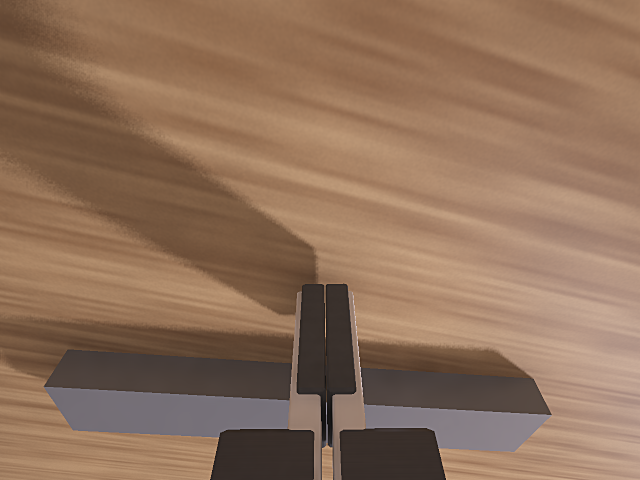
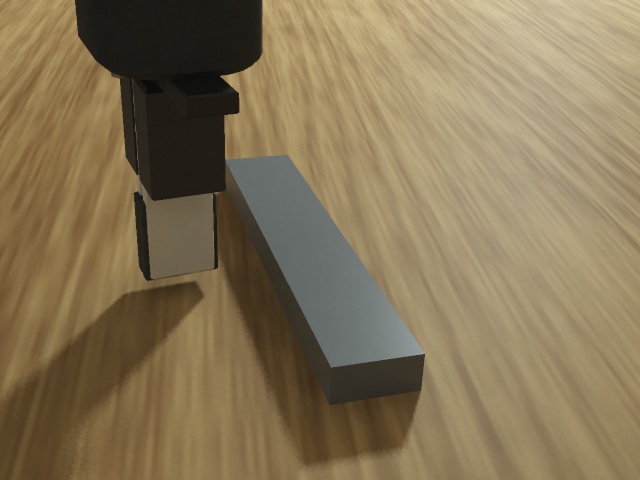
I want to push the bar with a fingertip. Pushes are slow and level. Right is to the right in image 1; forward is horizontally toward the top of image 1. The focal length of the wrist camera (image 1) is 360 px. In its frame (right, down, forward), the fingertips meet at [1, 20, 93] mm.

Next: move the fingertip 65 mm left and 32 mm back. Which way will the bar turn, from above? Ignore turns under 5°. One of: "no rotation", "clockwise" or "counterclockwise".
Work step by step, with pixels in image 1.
The push goes from [325, 316] to [117, 383].
In image 1, it goes mostly left.
The center of mass is at [306, 404].
The push's line passes above the center of mass.
Pushing left, above the center of mass, turns it counterclockwise.
Answer: counterclockwise
